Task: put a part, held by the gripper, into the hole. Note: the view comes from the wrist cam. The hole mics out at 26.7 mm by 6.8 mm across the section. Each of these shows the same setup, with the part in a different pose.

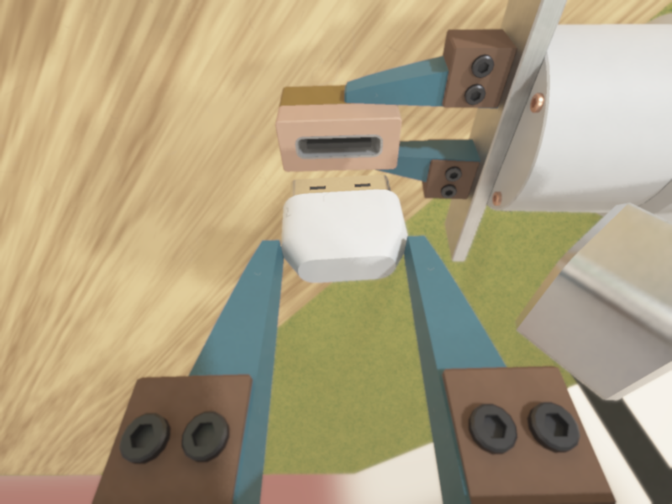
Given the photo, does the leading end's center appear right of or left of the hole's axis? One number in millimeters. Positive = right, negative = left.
-0.2
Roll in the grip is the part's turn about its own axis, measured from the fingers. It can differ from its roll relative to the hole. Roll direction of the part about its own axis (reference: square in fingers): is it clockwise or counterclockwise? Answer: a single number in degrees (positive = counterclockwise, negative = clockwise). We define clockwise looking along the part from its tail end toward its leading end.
0
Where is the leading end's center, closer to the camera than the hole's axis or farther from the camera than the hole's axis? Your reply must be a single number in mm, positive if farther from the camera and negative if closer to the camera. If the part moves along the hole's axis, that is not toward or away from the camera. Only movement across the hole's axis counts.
-3.1
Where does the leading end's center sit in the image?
[339, 185]
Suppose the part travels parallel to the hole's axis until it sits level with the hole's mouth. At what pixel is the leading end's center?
[338, 138]
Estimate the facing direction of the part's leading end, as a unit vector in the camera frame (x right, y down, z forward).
[-0.06, -0.77, 0.64]

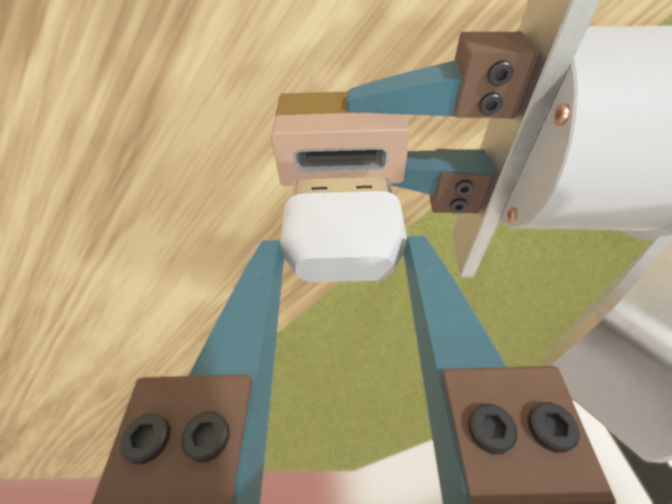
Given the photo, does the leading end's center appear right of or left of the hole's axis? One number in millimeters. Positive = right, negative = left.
0.0
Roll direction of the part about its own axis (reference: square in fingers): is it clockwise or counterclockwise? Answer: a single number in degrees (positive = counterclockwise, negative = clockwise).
0
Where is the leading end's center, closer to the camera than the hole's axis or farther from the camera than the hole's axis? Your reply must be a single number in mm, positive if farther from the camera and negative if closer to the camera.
0.0
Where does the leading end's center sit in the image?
[341, 187]
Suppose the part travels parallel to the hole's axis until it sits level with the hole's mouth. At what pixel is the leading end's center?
[341, 160]
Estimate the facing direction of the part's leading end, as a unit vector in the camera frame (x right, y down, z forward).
[-0.02, -0.76, 0.65]

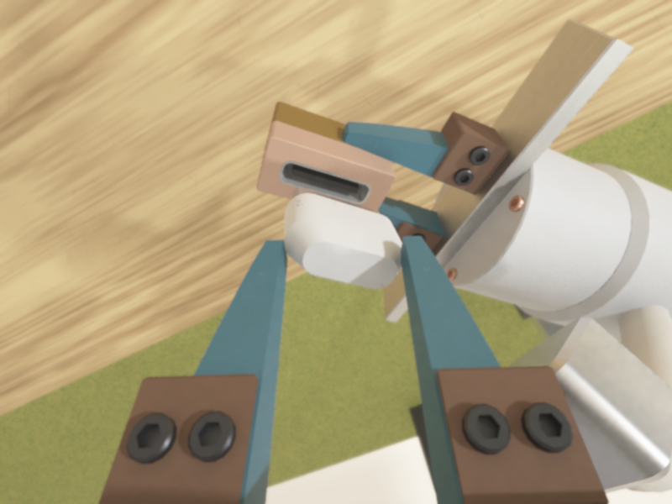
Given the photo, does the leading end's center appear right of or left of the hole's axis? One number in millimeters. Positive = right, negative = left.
2.6
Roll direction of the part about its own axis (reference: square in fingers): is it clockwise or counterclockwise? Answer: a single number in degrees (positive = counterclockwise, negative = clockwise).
-23
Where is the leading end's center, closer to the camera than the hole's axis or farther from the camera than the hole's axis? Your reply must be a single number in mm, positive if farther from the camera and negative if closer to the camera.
1.7
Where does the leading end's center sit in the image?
[336, 208]
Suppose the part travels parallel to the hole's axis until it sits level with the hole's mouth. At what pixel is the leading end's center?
[335, 187]
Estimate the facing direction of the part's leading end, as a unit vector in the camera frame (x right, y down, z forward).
[-0.13, -0.53, 0.84]

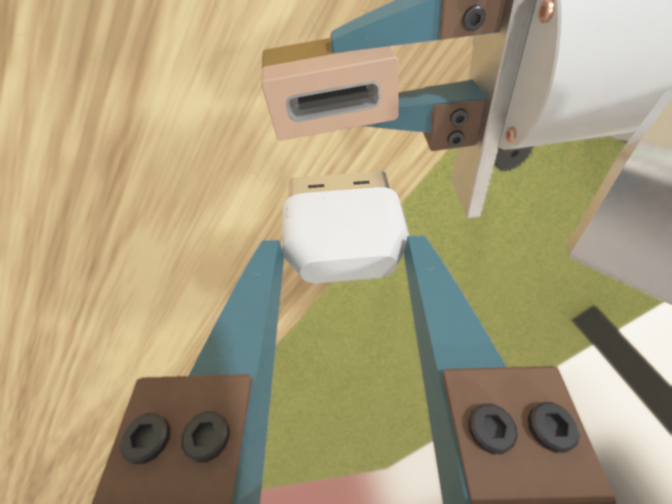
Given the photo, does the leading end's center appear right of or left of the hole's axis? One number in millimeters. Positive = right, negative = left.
-4.2
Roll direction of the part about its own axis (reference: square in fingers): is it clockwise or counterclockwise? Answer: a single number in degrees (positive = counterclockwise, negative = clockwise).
0
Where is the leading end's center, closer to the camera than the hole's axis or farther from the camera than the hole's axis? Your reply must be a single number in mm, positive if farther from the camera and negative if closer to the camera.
9.6
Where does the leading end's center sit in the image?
[337, 182]
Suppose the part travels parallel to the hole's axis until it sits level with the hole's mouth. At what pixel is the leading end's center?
[327, 134]
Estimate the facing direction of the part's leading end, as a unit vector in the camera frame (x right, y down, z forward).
[-0.10, -0.79, 0.60]

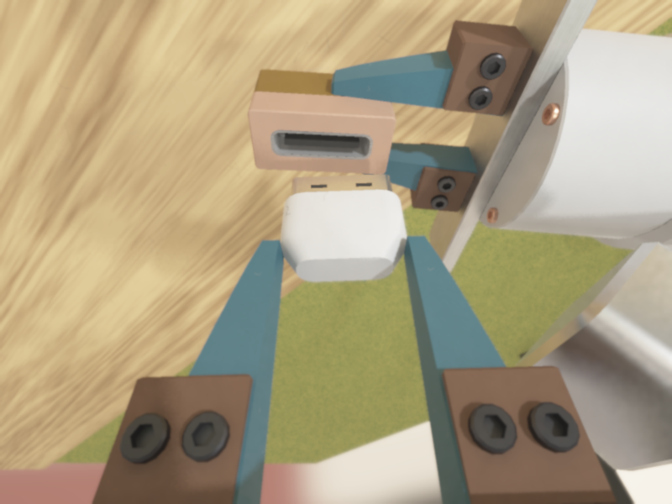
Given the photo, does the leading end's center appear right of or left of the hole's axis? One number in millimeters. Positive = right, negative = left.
5.2
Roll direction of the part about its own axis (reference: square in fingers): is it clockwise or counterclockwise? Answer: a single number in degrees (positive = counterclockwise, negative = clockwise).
0
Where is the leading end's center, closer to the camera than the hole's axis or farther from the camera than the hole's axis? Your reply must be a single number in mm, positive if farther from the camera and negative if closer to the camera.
5.0
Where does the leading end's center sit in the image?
[341, 184]
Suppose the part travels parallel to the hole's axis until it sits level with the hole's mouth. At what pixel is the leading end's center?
[340, 160]
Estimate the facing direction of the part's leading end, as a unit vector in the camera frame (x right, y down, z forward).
[-0.03, -0.78, 0.62]

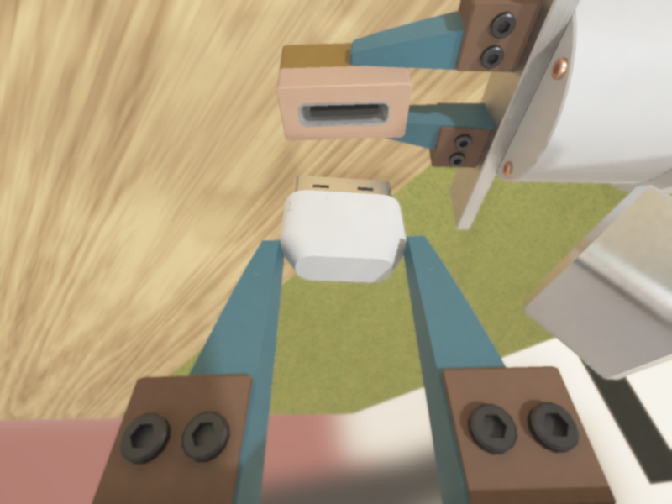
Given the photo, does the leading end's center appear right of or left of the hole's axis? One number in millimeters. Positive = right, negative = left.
-1.6
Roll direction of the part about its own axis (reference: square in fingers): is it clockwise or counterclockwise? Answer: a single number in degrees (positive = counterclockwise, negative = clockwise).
-7
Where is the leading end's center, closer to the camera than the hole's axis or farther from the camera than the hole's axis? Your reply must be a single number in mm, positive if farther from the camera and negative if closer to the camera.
4.1
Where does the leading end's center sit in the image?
[341, 187]
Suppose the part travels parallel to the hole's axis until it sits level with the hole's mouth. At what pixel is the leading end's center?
[339, 126]
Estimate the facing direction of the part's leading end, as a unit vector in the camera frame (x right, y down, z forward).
[-0.02, -0.76, 0.65]

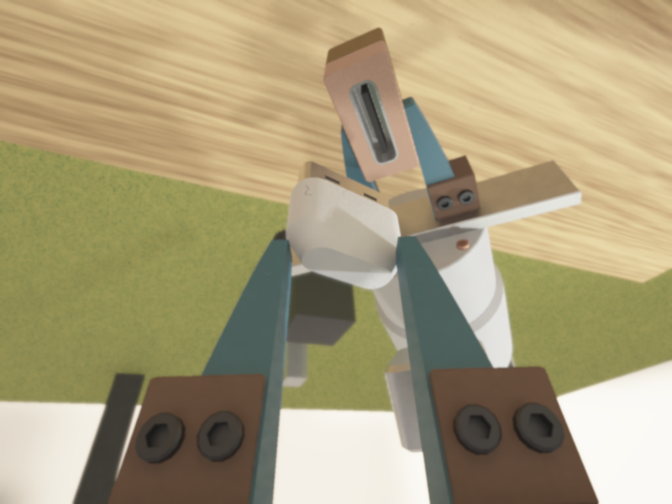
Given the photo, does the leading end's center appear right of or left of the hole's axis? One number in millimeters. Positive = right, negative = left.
-9.3
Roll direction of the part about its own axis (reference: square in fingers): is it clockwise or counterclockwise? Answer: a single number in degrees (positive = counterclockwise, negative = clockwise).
-32
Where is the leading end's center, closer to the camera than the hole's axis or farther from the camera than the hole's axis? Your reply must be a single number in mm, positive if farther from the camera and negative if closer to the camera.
4.9
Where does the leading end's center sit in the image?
[345, 186]
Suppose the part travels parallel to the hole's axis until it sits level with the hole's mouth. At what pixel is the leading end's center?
[346, 141]
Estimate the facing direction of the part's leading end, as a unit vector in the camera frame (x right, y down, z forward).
[-0.02, -0.76, 0.65]
